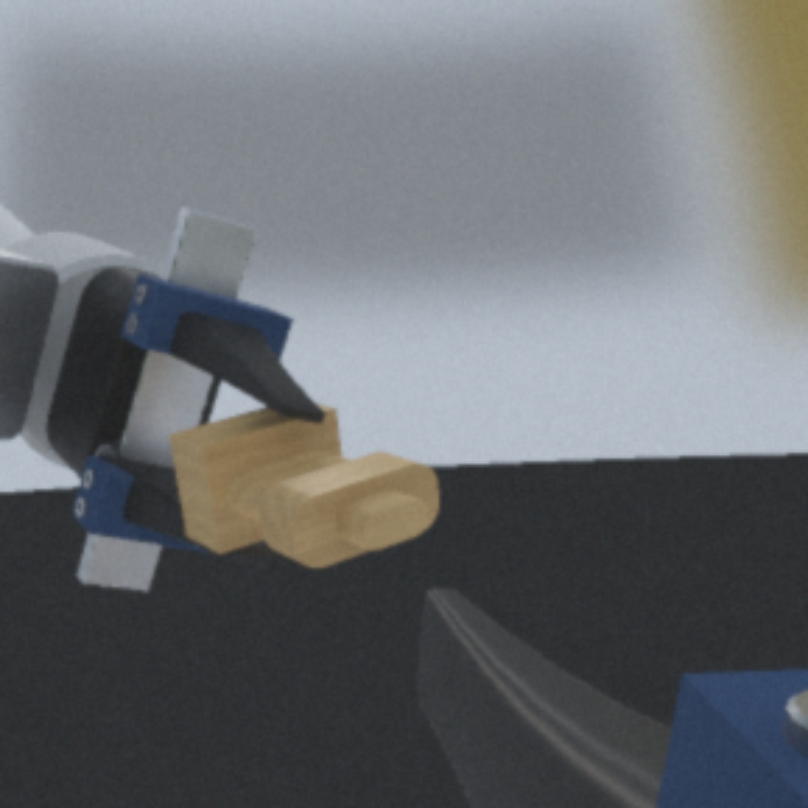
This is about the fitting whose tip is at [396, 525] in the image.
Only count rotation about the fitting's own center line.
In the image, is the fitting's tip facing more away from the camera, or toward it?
toward
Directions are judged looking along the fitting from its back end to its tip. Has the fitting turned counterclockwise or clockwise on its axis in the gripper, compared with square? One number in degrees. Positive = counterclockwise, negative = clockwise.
-25
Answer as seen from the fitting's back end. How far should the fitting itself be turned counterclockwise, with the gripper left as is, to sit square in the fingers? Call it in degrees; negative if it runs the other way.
+25
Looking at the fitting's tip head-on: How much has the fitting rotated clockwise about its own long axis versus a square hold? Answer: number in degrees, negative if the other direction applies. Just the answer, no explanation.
-25
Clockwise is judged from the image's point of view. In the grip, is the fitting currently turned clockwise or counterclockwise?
counterclockwise
